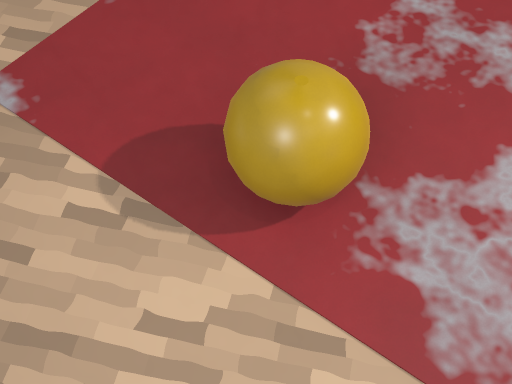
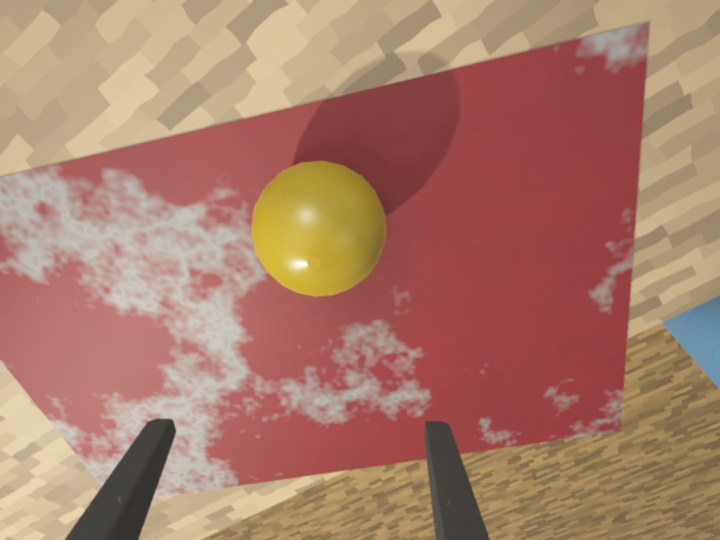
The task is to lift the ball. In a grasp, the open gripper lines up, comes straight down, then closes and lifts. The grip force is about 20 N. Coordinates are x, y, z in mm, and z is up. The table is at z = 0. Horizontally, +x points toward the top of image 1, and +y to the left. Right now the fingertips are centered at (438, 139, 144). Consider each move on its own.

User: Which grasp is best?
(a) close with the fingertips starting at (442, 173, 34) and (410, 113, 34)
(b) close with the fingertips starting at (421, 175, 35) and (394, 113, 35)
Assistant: (a)

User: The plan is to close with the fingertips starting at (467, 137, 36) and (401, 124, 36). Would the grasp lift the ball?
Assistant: Yes.

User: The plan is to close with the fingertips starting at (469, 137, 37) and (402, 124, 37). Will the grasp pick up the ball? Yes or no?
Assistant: Yes

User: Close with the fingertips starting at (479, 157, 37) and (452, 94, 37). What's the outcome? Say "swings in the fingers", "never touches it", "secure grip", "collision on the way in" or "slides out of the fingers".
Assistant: never touches it

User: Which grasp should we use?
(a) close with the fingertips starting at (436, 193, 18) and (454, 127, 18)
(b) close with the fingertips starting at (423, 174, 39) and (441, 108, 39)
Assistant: (b)

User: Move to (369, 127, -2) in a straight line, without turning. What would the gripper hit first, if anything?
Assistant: The ball

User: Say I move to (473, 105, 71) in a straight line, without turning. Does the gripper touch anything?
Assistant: No.

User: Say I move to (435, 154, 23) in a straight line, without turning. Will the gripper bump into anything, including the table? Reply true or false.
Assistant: true
